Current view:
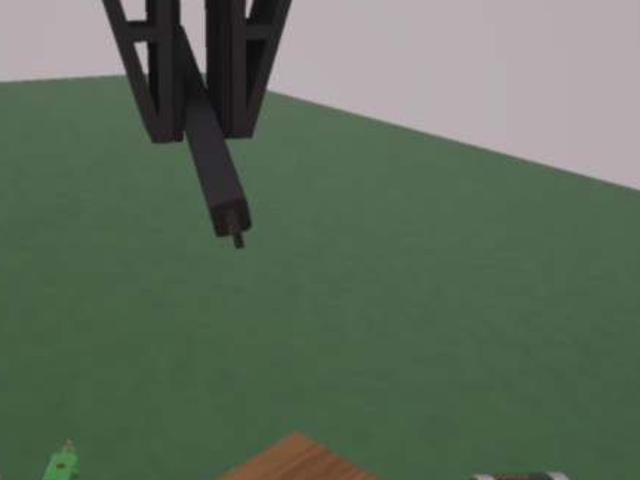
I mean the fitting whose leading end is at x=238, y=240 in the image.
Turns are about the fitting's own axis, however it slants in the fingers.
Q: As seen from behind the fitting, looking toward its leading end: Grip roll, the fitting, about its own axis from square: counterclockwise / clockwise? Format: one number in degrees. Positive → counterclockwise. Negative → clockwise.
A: -13
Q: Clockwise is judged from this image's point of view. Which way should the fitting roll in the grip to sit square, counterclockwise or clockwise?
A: clockwise
